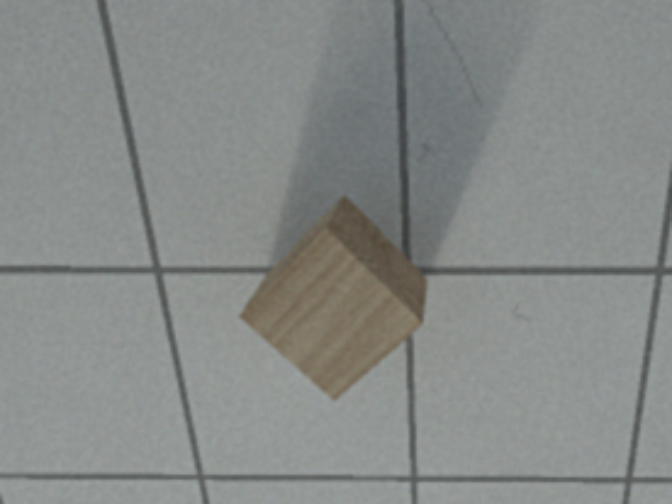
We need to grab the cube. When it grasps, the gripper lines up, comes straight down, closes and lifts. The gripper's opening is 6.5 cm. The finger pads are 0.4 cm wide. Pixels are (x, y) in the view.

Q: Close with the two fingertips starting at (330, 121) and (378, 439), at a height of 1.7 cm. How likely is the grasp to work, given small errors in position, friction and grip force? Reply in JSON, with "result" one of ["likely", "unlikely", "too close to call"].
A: {"result": "too close to call"}
